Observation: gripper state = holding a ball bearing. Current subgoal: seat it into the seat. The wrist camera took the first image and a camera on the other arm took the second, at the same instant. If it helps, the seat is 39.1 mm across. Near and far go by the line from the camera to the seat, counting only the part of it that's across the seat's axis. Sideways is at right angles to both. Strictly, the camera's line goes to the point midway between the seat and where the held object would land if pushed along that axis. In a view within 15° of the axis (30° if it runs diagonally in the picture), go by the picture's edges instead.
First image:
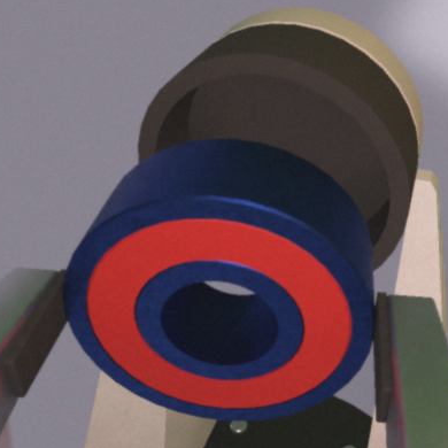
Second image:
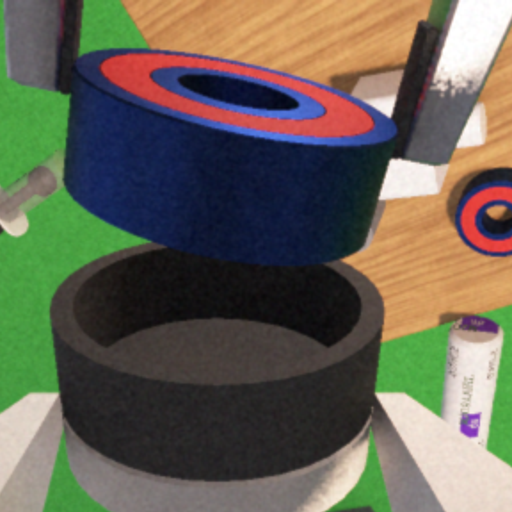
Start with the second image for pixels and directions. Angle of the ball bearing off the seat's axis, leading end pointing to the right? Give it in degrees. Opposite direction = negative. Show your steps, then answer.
Leading end at (218, 199)
10 mm back along its center line: (233, 117)
If it were straight, that would be at (218, 116)
The difference has a component of 15.9 px to the right
At about 8.5 px/mm, that's 15.9 / 8.5 = 1.9 mm
Its back end leans asin(1.9 / 10) = 11° that way, so its leading end points to the left
Final answer: -11

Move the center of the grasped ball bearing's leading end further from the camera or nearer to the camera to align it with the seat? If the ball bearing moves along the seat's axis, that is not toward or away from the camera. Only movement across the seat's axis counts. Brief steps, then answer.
The second image: leading end at (218, 199), seat at (217, 298)
The first image: leading end at (237, 256), seat at (268, 188)
Let g be the gap along the axis, d the offset away from the second image's camera, and s the offset to the right in the second image
s ≈ 0.1 mm
In the second image it looks 12.0 mm out along the axis: 0.9 g + 0.43 d = 12.0
In the first image it looks 10.5 mm out along the axis: 0.62 g - 0.72 d - 0.32 s = 10.5
Solving: g = 14.4 mm, d = -2.2 mm
Final answer: Further

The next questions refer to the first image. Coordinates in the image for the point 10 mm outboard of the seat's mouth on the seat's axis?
(247, 225)

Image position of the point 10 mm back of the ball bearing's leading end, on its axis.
(224, 308)

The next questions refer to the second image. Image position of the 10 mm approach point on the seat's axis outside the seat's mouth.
(217, 227)

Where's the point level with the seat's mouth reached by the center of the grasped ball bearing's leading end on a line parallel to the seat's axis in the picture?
(217, 305)

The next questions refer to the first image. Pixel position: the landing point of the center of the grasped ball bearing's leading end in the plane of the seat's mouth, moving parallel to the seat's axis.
(269, 200)
